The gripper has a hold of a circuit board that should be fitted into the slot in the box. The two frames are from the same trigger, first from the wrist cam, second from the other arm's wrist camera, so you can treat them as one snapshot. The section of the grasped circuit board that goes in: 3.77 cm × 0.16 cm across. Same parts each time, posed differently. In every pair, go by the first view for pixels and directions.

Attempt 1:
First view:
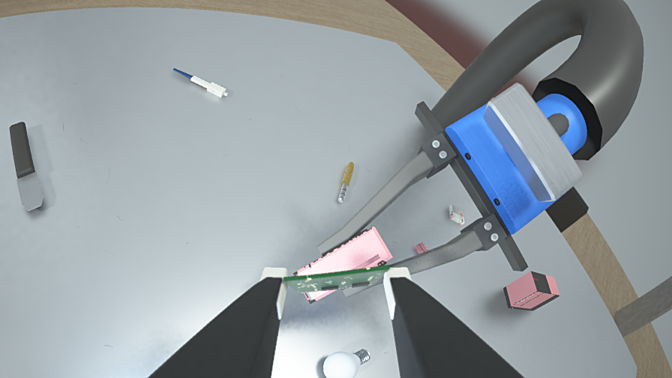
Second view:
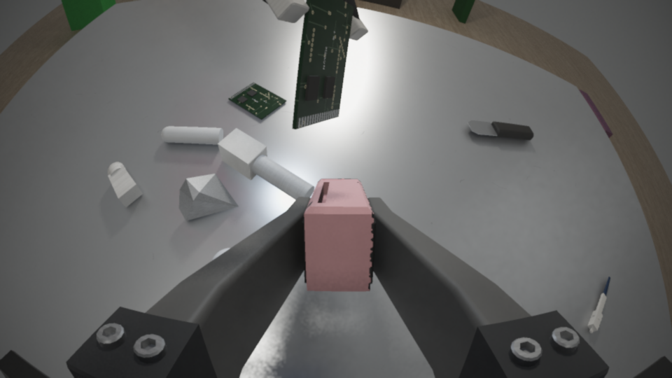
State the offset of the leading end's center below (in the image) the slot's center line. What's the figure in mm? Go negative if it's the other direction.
5.8
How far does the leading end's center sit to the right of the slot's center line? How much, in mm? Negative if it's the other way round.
-4.6
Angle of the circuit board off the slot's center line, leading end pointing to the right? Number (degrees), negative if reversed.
-7.4
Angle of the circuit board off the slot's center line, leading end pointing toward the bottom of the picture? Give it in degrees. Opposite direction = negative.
12.6
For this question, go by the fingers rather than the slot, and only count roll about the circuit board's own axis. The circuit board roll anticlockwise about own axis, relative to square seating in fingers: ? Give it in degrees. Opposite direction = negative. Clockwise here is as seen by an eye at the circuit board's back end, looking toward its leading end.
6.8

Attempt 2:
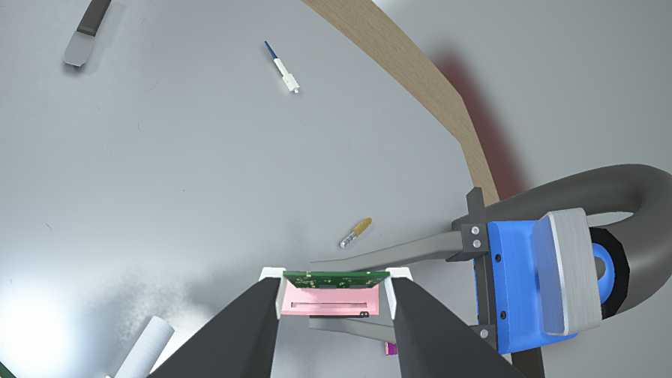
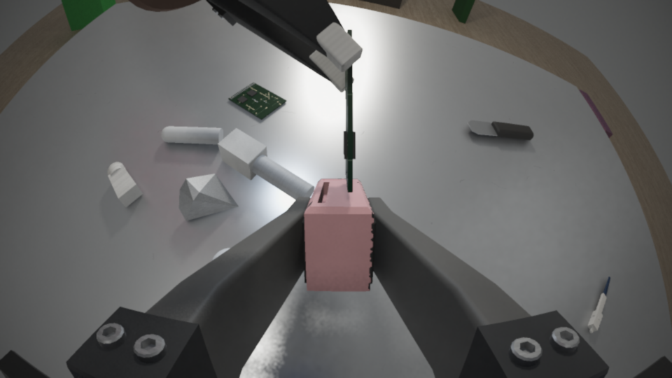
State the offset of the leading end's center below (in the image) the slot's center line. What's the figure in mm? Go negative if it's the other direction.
-9.2
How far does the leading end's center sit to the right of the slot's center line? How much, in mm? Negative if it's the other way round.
2.6
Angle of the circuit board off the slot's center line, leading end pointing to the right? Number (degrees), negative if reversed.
-1.1
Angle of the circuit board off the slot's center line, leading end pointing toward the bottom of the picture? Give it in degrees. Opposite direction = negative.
-0.4
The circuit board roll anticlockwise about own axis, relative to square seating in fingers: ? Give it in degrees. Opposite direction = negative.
0.0

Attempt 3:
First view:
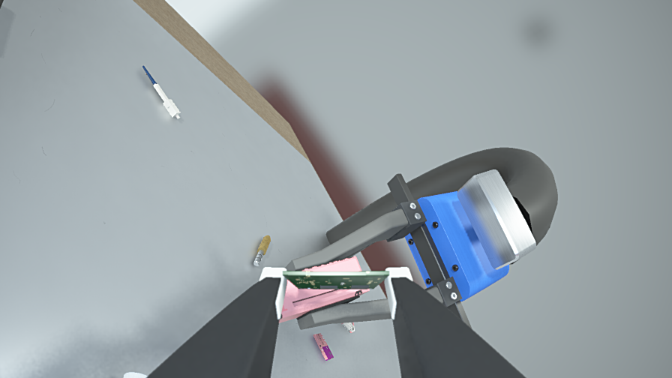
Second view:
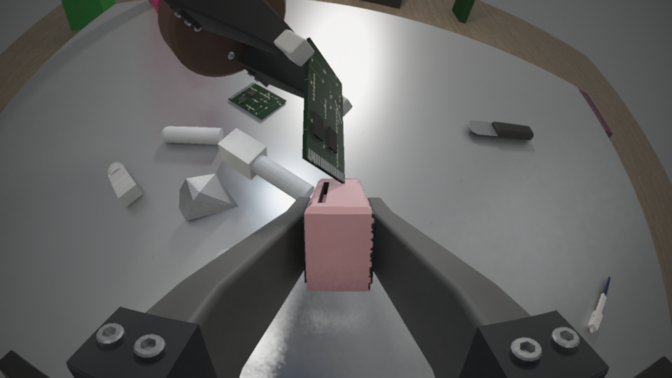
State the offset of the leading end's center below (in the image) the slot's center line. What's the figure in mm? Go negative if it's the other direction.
-1.8
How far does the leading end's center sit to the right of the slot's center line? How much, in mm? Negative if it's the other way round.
1.8
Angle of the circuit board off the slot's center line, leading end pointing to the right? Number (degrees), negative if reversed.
21.6
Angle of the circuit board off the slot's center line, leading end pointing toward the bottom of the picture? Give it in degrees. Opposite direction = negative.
-10.1
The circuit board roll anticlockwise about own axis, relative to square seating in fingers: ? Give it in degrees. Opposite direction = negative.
0.0

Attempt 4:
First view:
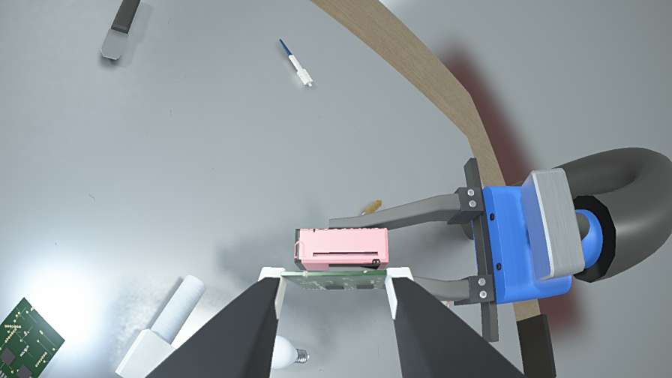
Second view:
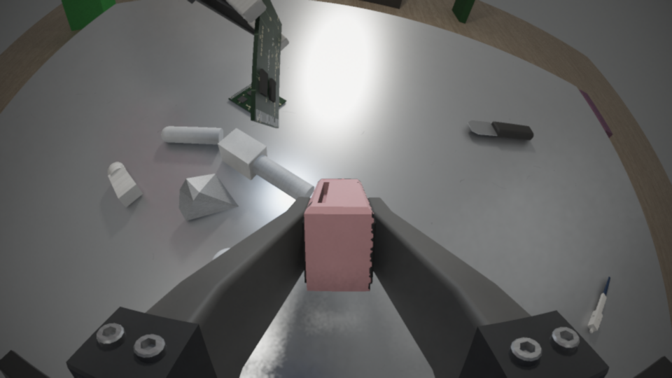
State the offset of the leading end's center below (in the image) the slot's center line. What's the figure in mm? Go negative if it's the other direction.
22.6
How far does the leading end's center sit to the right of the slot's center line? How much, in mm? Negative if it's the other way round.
-1.0
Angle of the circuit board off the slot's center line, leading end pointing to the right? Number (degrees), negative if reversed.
3.7
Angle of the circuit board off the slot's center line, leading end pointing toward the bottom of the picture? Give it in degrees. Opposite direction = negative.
0.0
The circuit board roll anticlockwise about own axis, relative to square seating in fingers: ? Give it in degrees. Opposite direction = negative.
0.0
